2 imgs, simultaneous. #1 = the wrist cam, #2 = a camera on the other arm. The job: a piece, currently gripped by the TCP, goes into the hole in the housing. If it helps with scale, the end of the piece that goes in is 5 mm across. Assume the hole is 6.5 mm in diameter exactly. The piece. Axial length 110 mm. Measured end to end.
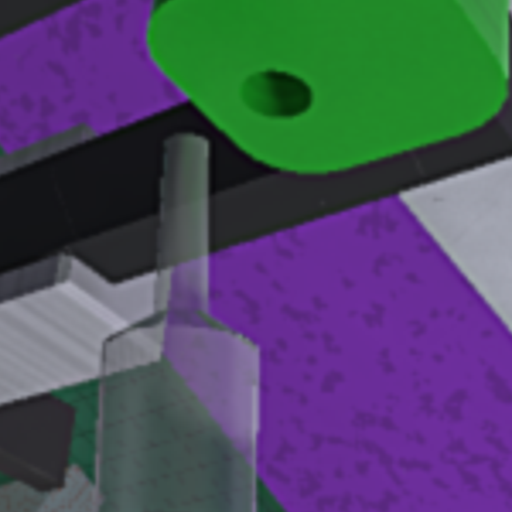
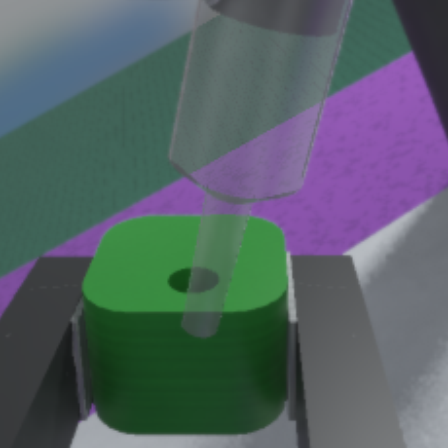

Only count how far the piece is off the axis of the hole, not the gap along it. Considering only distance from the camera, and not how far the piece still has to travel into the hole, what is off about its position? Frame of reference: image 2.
It is too close to the camera
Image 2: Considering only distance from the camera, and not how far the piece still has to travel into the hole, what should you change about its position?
Move it farther from the camera
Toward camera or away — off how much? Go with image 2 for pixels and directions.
11.2 mm toward the camera.
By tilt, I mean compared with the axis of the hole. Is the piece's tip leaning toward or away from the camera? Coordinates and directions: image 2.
It's leaning away from the camera.
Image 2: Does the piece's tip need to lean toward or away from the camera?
It needs to lean toward the camera.
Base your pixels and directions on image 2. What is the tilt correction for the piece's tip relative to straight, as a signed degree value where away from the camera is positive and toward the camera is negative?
-3°
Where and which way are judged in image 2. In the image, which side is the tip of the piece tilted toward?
Left
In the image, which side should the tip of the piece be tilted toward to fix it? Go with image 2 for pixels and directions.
Right
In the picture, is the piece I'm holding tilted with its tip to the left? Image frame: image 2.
Yes
